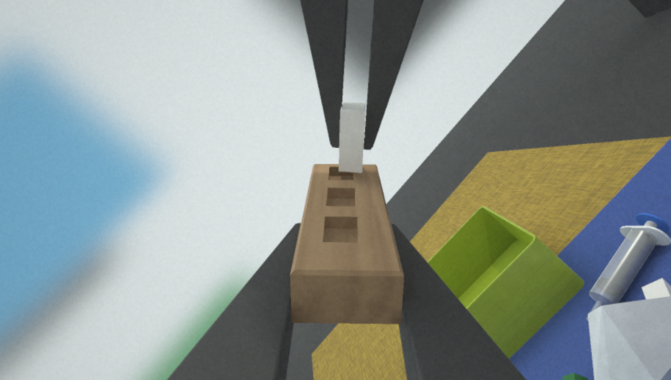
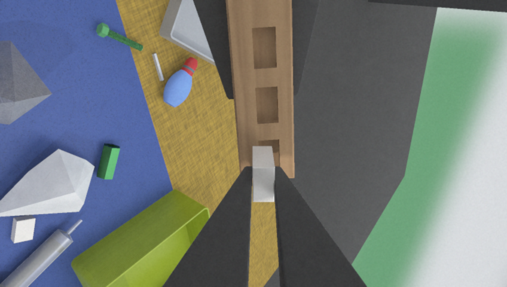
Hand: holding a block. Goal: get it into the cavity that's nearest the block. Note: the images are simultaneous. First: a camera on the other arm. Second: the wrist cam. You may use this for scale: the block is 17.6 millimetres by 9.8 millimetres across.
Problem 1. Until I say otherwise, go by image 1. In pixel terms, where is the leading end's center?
[351, 166]

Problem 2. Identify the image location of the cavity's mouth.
[341, 173]

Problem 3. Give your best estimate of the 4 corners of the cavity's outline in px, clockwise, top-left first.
[329, 166], [353, 166], [354, 180], [328, 180]

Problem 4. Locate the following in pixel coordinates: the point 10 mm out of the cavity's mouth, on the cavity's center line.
[341, 150]

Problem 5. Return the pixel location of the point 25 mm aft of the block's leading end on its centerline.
[353, 108]

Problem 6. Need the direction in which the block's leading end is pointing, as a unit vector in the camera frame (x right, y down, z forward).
[-0.03, 0.93, 0.36]

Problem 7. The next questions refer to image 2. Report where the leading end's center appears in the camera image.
[262, 161]

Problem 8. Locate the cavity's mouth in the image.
[269, 156]

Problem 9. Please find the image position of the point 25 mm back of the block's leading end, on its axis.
[263, 184]

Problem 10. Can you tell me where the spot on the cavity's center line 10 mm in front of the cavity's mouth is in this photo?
[270, 164]

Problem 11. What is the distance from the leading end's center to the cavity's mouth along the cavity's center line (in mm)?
3 mm

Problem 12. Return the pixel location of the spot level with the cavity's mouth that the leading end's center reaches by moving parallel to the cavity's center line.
[261, 159]

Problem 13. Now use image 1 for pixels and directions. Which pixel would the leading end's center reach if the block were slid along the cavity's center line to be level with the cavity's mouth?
[351, 172]

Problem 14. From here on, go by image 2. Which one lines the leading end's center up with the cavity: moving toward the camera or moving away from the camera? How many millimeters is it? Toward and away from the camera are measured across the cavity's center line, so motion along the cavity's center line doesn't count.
Toward, 1 mm

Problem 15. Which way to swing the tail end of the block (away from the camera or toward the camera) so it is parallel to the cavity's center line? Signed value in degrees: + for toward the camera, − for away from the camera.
0

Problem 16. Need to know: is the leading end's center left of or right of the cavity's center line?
Left

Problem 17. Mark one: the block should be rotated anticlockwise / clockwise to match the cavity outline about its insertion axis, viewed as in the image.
anticlockwise

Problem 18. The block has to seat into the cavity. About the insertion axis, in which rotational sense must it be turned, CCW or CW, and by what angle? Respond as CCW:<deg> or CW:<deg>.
CCW:3

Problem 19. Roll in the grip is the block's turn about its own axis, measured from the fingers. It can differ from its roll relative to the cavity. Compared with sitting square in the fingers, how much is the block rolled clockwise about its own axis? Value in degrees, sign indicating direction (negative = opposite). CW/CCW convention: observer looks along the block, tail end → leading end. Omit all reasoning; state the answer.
0

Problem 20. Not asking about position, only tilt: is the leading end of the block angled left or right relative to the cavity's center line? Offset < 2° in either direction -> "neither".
neither
